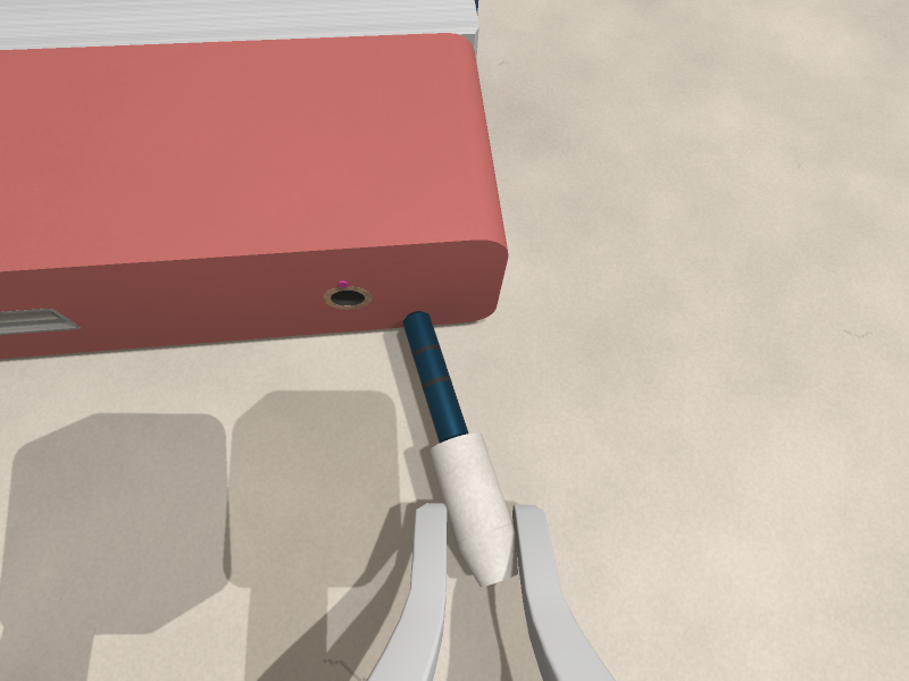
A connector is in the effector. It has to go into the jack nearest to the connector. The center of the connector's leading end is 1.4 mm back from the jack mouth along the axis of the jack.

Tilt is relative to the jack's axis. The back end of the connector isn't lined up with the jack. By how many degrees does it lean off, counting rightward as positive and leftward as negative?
+11.8°
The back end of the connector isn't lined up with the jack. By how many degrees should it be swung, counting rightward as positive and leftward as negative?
-11.8°
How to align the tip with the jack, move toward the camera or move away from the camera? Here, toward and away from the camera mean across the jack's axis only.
Toward
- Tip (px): x=415, y=316
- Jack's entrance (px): x=347, y=298
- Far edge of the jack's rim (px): x=349, y=306
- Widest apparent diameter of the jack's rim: 34 px
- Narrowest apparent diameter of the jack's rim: 16 px
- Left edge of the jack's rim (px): x=330, y=299
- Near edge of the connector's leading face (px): x=415, y=311
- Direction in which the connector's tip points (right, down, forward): [-0.30, -0.88, 0.37]
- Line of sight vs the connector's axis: 64.4 degrees
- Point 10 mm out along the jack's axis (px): x=348, y=342
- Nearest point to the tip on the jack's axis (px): x=347, y=304
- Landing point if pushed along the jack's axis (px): x=414, y=310
